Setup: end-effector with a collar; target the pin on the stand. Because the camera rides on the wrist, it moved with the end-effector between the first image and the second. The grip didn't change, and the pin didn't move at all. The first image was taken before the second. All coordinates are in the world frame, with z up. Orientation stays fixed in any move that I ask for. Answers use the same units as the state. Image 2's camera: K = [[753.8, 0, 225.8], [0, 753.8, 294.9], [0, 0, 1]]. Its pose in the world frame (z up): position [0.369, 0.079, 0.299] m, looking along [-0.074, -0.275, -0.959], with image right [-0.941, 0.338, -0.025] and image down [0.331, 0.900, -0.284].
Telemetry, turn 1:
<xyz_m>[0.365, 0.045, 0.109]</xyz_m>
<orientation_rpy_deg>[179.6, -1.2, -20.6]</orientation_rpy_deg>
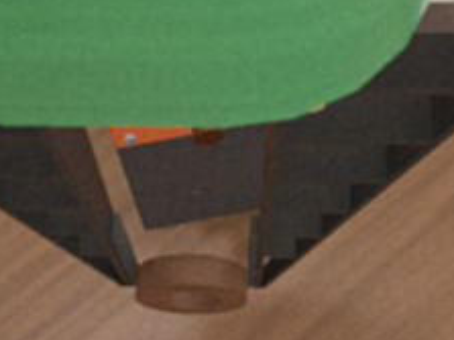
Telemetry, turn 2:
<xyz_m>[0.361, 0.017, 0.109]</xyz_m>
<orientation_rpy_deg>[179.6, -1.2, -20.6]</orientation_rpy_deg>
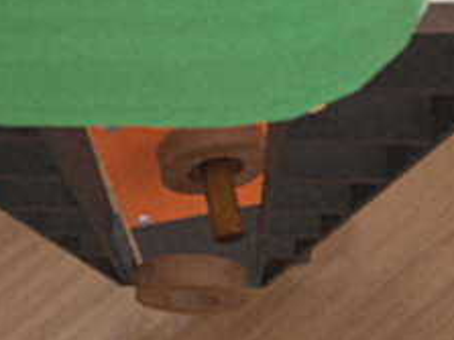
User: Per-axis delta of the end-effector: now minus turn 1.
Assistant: [-0.004, -0.028, 0.000]
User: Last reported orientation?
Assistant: [179.6, -1.2, -20.6]
